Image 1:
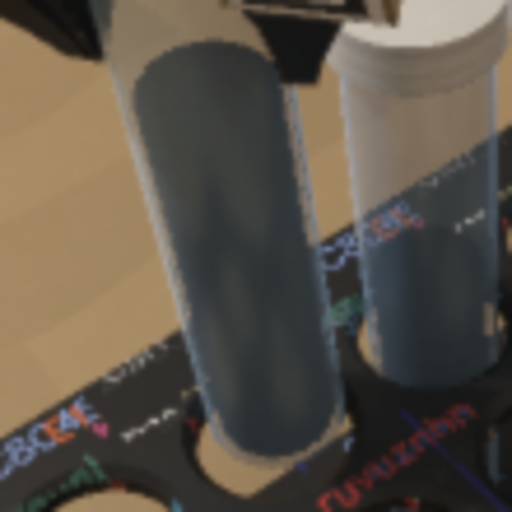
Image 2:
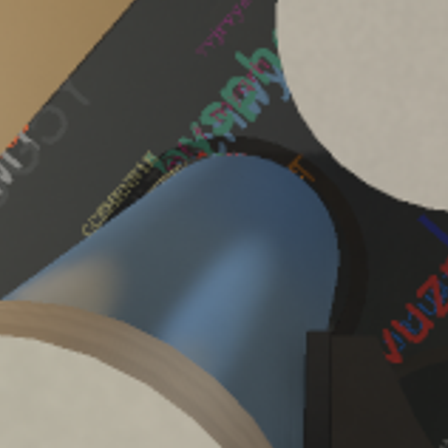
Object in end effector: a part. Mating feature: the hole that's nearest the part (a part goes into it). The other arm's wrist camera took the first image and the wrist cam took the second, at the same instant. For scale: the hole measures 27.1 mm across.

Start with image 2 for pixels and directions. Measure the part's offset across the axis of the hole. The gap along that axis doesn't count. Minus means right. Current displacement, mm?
-0.7 mm
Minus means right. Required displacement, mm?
0.7 mm
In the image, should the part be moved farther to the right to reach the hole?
No
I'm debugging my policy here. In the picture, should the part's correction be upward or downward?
Downward
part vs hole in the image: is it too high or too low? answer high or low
high
